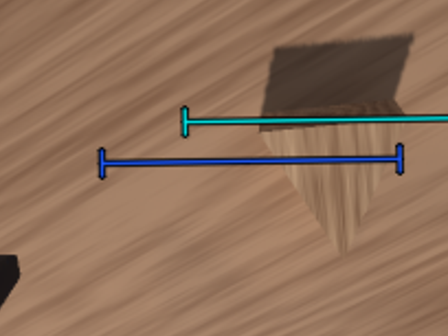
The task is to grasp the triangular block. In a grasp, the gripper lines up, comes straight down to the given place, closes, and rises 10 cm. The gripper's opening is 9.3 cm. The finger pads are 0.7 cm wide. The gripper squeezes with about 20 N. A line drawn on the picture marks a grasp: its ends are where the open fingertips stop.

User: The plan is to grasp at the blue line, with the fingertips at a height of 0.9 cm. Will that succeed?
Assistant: Yes.
